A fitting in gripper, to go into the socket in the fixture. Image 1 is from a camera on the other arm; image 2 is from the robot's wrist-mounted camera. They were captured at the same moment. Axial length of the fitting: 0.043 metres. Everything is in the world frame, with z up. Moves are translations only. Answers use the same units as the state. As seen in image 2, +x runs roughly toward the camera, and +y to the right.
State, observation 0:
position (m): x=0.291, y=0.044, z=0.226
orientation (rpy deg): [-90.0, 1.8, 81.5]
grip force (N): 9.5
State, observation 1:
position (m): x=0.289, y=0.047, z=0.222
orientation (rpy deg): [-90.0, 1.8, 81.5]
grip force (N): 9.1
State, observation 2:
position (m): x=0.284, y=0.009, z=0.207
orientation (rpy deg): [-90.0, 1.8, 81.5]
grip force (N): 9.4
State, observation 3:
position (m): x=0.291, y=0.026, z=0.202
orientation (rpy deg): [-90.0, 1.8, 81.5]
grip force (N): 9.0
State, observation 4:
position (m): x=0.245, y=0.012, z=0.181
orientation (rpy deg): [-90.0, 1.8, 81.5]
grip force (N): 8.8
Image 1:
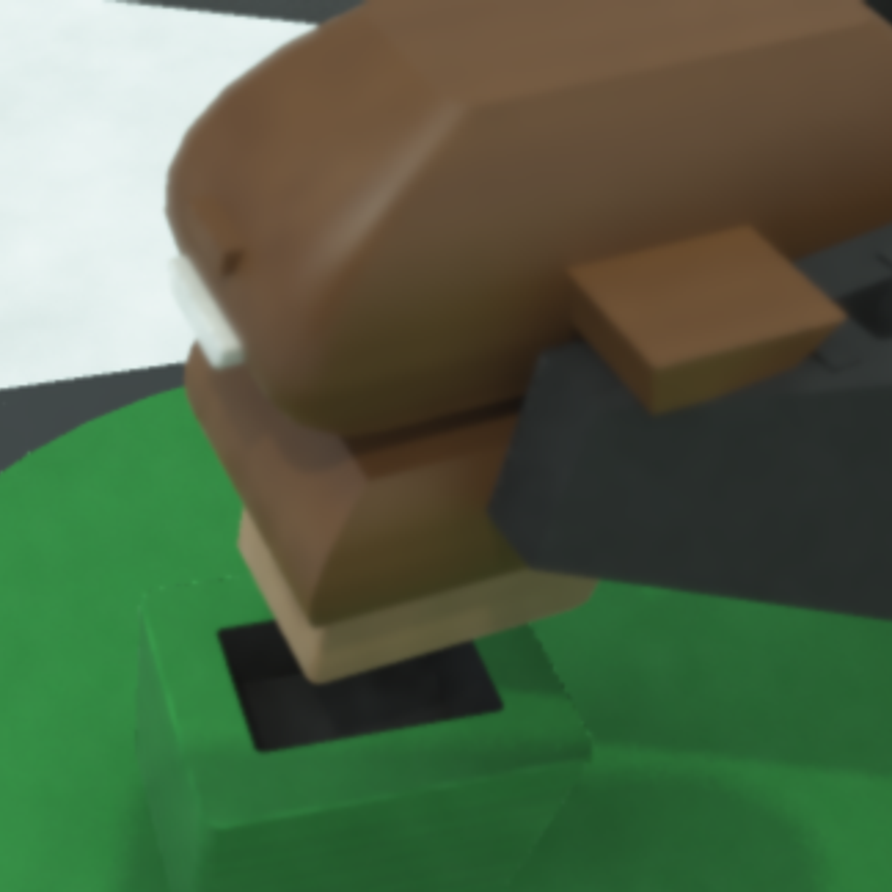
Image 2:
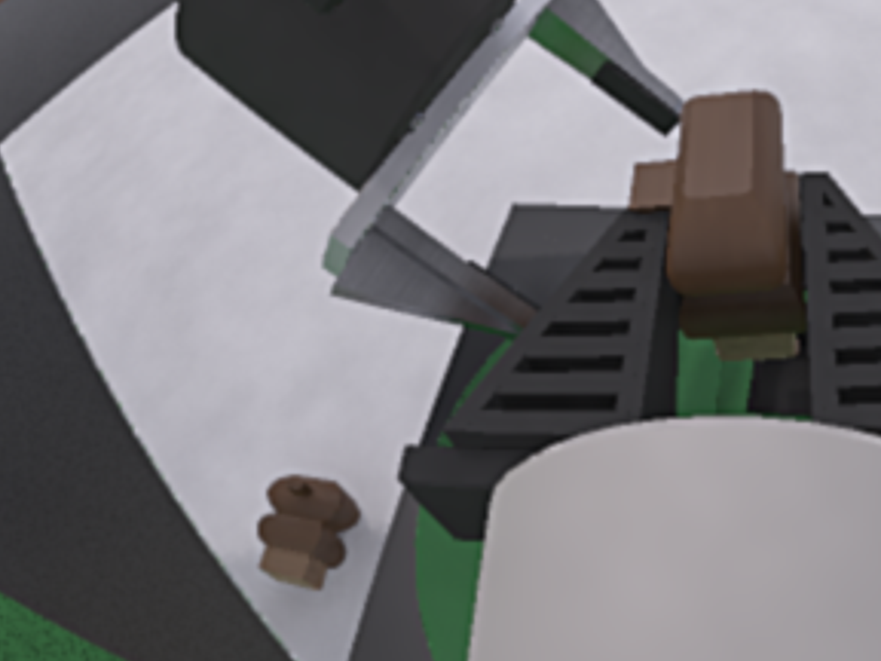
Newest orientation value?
[-90.0, 1.8, 81.5]
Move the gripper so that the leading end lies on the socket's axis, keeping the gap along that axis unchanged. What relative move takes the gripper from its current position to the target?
x=0.002, y=0.004, z=0.000
